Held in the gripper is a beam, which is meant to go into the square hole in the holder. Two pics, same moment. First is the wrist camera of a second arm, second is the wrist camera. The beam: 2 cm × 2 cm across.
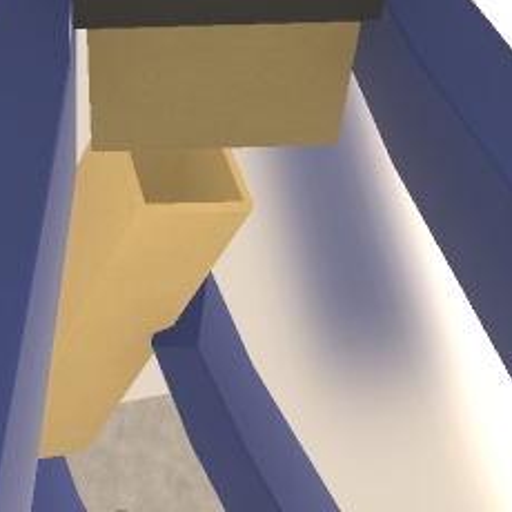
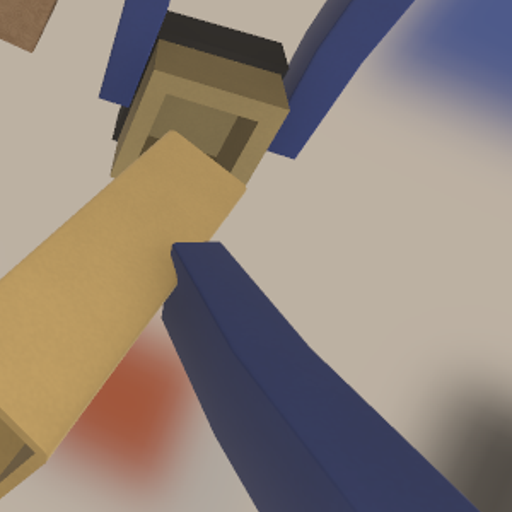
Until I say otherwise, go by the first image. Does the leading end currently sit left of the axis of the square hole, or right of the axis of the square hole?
Left
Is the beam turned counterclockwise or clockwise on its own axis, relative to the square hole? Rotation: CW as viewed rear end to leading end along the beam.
Clockwise
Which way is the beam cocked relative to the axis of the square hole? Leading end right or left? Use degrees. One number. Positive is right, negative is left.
20
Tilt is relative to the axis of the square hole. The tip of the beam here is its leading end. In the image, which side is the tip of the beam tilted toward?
Right
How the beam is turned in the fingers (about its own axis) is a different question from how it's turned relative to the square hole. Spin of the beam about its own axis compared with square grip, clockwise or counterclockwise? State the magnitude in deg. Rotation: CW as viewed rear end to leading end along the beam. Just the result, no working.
Clockwise, 29°
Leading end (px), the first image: (178, 153)
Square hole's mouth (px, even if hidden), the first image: (198, 57)
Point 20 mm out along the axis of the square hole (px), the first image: (193, 150)
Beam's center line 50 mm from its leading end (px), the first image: (80, 321)
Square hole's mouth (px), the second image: (192, 146)
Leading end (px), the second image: (181, 188)
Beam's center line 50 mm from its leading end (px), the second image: (72, 306)
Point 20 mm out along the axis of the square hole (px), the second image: (191, 189)
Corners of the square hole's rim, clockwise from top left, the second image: (166, 93), (258, 121), (217, 195), (133, 167)
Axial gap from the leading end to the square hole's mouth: 21 mm
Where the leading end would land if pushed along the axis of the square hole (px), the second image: (183, 143)
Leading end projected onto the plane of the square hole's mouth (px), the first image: (182, 57)
